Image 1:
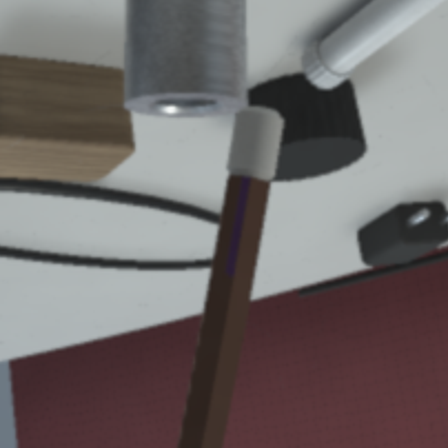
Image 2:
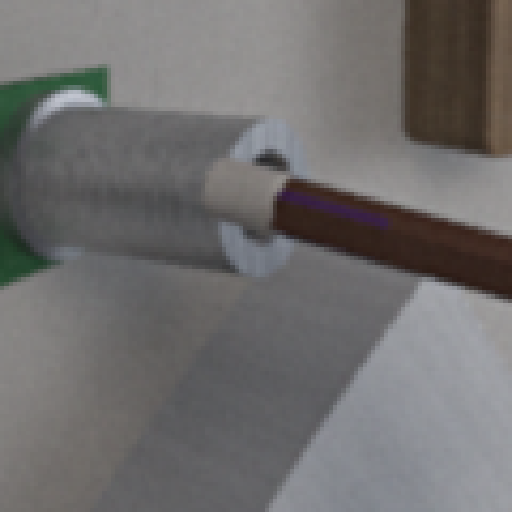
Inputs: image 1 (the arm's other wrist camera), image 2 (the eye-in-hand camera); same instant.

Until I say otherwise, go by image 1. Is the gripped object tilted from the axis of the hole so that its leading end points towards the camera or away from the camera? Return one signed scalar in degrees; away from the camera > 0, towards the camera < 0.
1

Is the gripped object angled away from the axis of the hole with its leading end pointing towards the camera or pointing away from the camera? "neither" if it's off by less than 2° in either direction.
neither

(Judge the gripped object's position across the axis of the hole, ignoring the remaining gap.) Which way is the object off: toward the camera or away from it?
Toward the camera, 8.6 mm.

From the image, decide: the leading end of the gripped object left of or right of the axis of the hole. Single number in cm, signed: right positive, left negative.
1.17

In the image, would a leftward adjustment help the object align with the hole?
Yes
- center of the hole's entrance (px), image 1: (185, 106)
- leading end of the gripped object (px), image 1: (260, 110)
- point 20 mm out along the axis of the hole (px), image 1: (186, 229)
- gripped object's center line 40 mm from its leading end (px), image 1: (213, 374)
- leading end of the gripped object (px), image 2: (213, 186)
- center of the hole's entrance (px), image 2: (266, 198)
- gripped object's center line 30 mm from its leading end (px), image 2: (433, 248)
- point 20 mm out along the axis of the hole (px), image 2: (393, 214)
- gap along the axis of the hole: 0.26 cm
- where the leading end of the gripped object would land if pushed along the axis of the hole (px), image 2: (197, 184)
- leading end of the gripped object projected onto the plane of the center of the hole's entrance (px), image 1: (260, 94)

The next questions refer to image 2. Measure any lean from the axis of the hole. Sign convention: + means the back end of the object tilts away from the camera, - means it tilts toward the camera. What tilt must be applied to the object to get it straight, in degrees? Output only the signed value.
-8

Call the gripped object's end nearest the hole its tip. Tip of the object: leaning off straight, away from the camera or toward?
Toward
